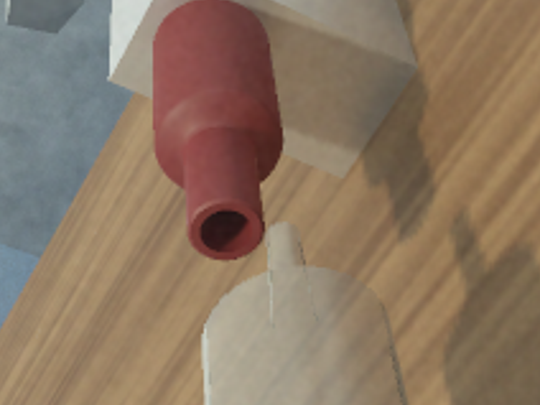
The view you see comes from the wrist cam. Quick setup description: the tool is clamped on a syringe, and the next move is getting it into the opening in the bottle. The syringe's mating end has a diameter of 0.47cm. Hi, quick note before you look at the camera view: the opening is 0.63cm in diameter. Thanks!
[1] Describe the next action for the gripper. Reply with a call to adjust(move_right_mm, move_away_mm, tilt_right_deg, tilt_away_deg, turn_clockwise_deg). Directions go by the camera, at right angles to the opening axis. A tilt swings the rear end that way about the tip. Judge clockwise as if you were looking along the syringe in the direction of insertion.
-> adjust(-6.5, 4.0, 0, 0, 0)
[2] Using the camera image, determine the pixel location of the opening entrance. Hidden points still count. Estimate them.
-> (226, 231)
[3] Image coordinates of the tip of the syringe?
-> (282, 235)
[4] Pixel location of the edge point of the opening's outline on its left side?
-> (199, 234)
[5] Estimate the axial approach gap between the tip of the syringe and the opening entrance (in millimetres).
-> 7.4
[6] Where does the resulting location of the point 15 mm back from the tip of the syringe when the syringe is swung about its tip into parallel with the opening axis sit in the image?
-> (294, 321)
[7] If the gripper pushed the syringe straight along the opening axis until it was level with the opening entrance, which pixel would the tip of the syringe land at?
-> (277, 198)
